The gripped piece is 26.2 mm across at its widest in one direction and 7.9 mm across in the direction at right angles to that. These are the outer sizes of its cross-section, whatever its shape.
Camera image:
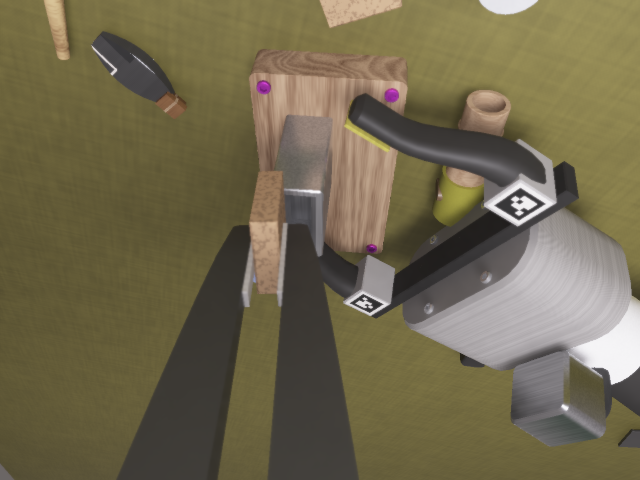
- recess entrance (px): (297, 225)
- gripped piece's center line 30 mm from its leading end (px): (267, 254)
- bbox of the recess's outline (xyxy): [282, 198, 311, 249]

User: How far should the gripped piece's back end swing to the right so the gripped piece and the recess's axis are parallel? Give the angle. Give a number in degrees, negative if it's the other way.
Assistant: -3

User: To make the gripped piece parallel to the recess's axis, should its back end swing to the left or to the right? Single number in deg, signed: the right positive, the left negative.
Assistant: -3

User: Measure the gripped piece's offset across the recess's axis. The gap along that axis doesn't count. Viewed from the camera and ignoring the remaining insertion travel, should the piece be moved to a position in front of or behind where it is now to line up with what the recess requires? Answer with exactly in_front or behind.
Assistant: behind

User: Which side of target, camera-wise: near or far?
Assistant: Near.
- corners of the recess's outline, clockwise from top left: (282, 198), (310, 200), (311, 249), (286, 247)

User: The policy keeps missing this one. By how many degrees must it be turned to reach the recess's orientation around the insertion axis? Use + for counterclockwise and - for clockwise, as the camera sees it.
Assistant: -2°

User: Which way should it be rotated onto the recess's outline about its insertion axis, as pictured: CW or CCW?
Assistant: CW
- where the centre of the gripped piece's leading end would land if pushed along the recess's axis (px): (275, 194)

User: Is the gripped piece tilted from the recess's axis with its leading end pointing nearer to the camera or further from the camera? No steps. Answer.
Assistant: further

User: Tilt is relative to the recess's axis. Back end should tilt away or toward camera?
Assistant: away
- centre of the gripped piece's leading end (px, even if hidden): (273, 204)
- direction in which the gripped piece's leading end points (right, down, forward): [-0.01, -0.56, 0.83]
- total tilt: 18°
